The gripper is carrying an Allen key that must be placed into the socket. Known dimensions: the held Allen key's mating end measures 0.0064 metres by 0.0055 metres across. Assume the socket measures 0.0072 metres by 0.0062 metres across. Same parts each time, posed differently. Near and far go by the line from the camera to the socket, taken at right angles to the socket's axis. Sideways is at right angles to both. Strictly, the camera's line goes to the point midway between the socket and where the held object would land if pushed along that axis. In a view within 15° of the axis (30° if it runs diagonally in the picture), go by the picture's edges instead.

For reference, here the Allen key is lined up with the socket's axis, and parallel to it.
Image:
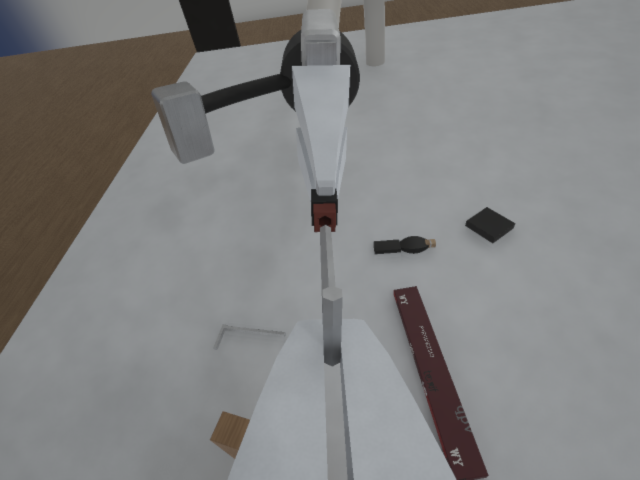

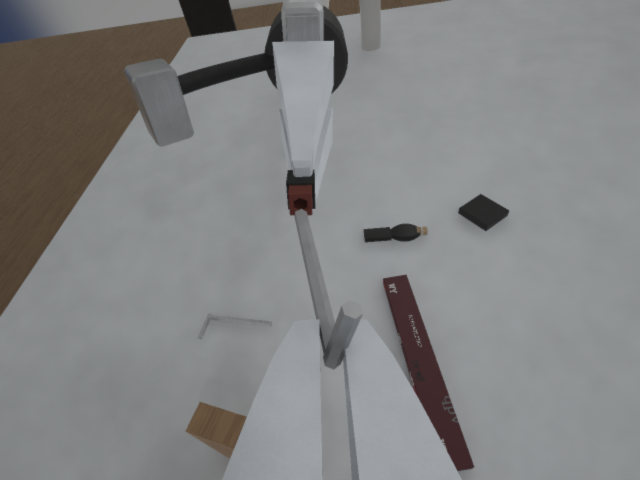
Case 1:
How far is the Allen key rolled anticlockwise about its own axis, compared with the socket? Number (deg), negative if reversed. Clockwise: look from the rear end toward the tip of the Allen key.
-10.3
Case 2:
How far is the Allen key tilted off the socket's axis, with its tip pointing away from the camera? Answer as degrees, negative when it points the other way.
-7.8
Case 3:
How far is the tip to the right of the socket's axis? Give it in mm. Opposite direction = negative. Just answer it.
0.1
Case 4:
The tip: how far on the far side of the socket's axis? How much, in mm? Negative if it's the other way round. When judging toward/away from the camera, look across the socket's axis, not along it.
1.4
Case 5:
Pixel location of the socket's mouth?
(300, 204)
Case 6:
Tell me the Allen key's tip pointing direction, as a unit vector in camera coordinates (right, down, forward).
[-0.19, -0.68, 0.71]

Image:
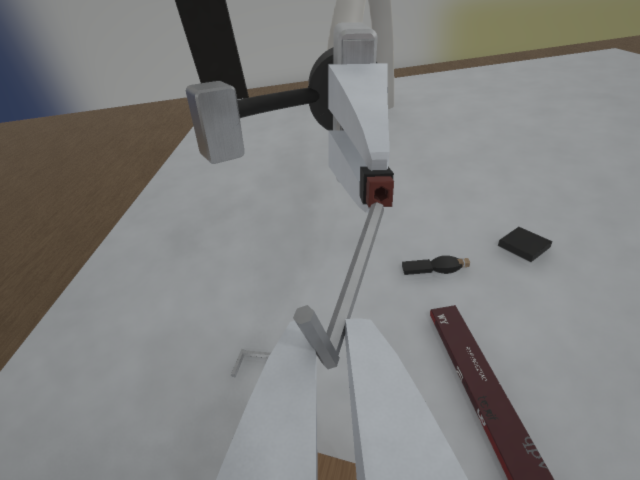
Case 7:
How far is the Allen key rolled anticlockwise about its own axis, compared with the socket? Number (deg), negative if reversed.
12.5
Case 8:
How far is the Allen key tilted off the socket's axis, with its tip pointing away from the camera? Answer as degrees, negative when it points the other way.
-12.2
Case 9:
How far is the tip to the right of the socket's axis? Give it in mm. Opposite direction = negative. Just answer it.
-3.9
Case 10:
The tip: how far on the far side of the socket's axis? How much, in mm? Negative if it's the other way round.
3.2
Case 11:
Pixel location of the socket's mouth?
(381, 194)
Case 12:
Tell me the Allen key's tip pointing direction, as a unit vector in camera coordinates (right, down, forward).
[0.33, -0.73, 0.60]

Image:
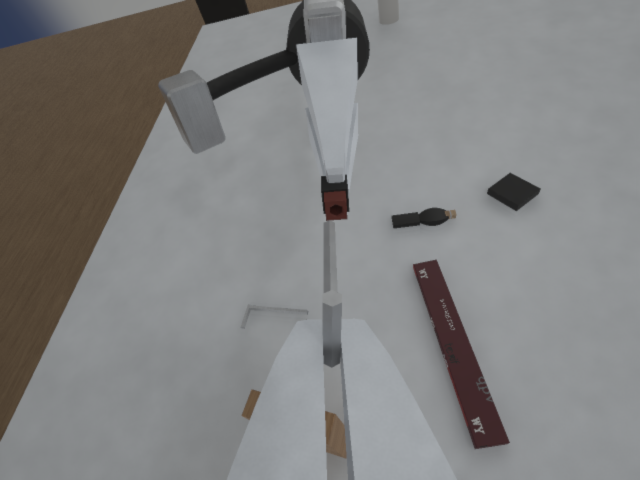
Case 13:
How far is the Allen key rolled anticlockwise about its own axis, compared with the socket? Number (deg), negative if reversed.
-4.8
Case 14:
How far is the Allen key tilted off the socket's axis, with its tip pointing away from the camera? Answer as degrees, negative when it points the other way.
2.5
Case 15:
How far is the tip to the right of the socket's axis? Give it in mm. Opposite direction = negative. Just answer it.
-3.7
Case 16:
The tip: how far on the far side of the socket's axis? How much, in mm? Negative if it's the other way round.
0.4
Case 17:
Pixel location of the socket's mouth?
(336, 210)
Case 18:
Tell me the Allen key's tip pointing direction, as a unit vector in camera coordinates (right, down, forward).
[0.01, -0.60, 0.80]

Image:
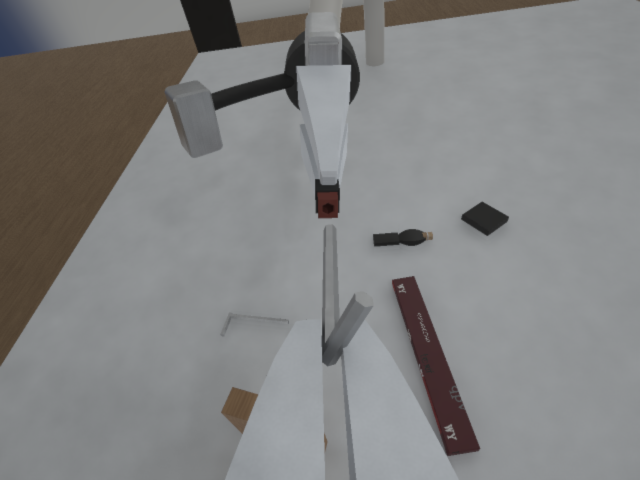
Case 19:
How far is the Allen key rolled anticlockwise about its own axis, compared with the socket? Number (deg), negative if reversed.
-21.3
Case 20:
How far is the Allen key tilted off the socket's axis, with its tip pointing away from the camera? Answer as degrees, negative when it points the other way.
-0.5
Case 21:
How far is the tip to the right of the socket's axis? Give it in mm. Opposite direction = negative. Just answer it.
0.2
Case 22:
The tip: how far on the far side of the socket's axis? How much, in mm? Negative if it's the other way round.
-3.1
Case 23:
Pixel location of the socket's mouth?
(328, 209)
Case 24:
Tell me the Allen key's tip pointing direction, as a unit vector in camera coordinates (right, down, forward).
[0.02, -0.57, 0.82]

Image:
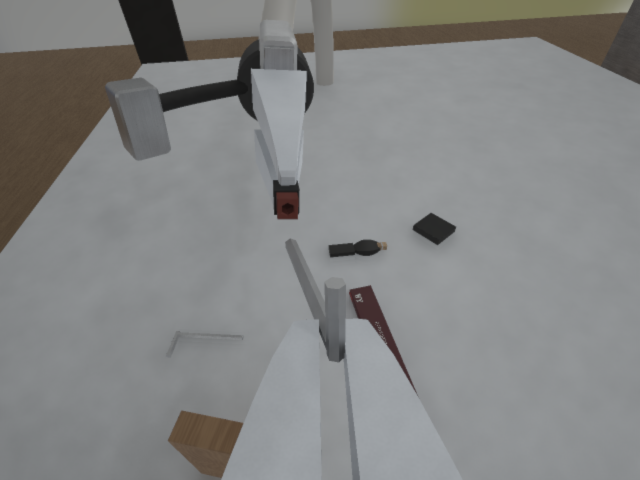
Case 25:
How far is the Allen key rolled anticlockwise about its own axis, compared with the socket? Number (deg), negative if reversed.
4.0
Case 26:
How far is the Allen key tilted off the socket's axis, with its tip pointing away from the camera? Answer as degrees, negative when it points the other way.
2.5
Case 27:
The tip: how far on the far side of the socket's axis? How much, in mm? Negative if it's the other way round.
9.2
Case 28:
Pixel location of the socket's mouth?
(287, 209)
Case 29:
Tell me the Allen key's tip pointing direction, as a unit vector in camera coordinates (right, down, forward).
[-0.27, -0.45, 0.85]

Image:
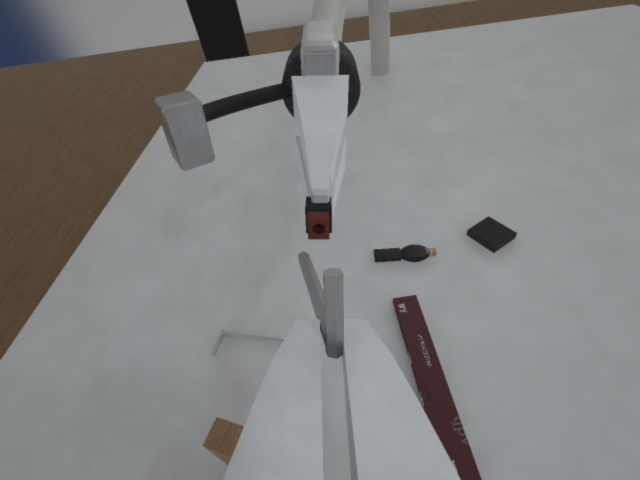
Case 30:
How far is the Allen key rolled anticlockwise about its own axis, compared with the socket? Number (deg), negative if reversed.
0.0
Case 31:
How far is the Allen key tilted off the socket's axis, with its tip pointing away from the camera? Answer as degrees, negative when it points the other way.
13.4
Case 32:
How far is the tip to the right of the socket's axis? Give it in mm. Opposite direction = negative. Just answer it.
-7.3
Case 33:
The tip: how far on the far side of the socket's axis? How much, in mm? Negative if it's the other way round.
11.3
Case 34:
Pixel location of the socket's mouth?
(318, 229)
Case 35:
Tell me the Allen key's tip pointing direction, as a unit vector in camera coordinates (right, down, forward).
[-0.18, -0.34, 0.92]

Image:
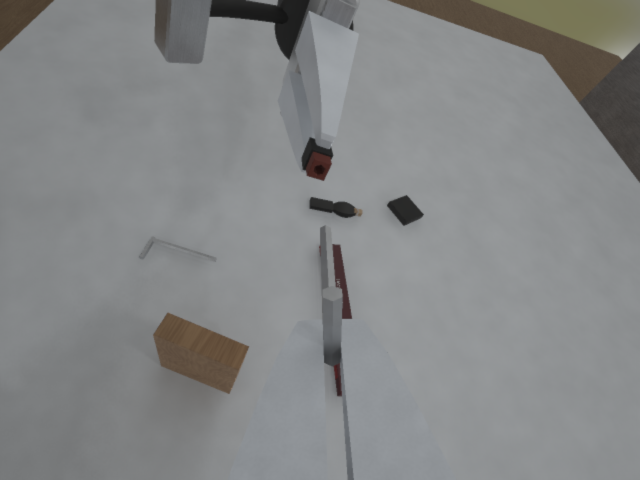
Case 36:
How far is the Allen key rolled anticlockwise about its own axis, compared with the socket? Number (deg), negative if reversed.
22.5
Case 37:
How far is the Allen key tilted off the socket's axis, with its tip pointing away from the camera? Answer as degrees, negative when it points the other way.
9.5
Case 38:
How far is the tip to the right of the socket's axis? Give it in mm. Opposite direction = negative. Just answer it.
-2.1
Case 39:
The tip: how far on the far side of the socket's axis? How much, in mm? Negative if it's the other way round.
3.6
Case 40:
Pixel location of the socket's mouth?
(319, 170)
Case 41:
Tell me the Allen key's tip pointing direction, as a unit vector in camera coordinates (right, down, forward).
[-0.01, -0.56, 0.83]
